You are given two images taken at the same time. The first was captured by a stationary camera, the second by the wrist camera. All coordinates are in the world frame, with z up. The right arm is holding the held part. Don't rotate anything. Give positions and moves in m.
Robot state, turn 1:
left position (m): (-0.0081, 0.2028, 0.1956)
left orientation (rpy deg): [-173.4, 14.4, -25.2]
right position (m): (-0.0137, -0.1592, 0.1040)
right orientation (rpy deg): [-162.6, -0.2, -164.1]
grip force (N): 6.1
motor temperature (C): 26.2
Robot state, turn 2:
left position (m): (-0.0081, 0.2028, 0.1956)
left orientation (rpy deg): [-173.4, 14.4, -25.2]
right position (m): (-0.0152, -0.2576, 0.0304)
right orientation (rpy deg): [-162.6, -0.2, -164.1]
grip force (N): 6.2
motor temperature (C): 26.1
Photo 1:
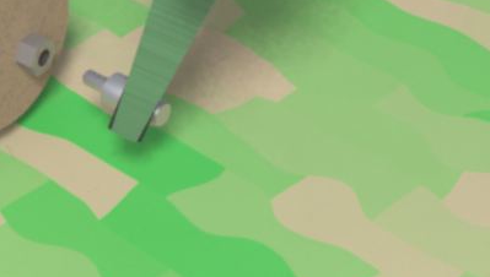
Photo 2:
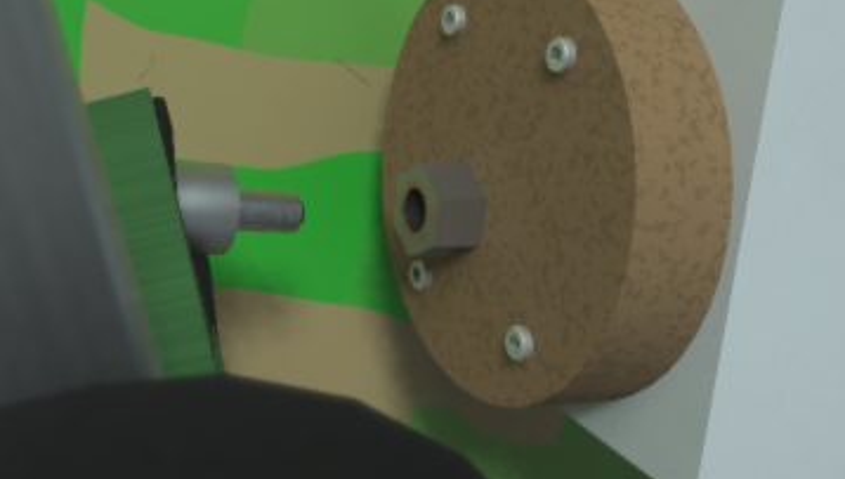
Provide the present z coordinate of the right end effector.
0.0304
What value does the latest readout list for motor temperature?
26.1 C
